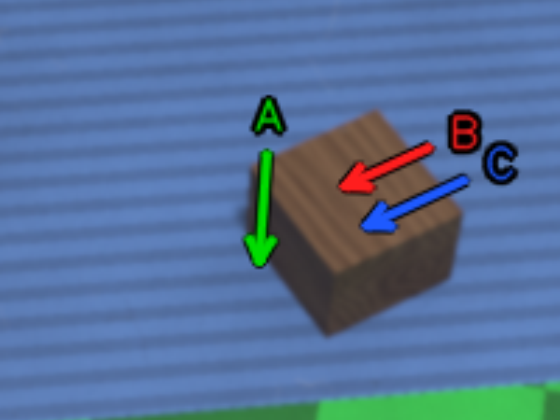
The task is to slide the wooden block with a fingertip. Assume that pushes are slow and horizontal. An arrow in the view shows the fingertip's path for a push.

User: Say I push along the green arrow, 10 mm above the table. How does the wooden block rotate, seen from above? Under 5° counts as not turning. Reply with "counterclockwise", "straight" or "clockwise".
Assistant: counterclockwise
